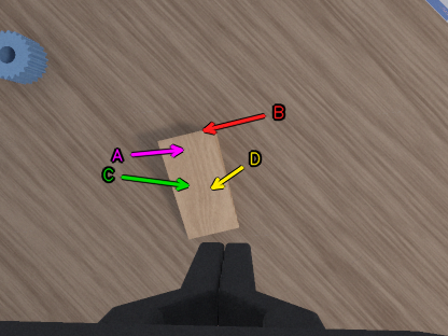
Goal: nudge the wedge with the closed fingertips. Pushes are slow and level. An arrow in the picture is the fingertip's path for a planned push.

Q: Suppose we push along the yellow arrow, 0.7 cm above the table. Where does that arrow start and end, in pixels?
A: From [242, 167] to [213, 187]

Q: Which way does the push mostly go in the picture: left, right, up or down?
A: left

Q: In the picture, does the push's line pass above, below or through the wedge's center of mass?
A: Below it

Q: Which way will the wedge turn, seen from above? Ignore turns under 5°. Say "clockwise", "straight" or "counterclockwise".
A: clockwise
